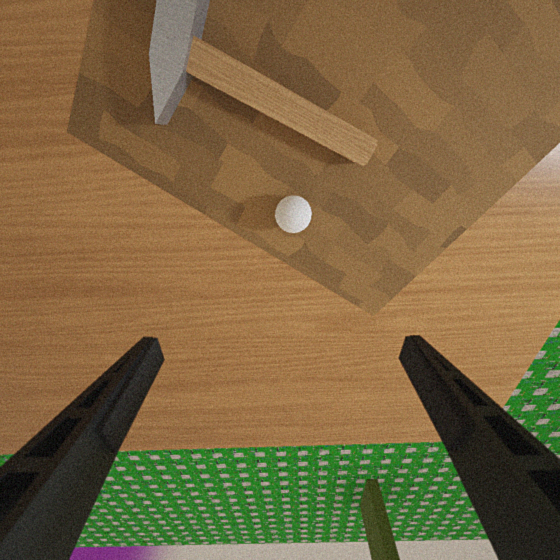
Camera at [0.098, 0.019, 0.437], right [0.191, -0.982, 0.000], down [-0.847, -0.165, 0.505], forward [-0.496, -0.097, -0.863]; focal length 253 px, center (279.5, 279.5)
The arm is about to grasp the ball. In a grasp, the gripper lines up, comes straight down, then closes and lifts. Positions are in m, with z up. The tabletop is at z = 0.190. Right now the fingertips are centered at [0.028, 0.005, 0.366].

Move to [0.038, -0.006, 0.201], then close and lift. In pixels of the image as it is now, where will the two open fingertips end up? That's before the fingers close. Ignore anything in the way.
[244, 211] and [343, 210]

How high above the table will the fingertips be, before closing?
0.011 m

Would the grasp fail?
No.

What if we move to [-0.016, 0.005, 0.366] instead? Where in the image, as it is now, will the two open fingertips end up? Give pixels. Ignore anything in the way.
[165, 415] and [360, 414]

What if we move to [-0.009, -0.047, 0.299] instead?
[278, 326] and [409, 325]
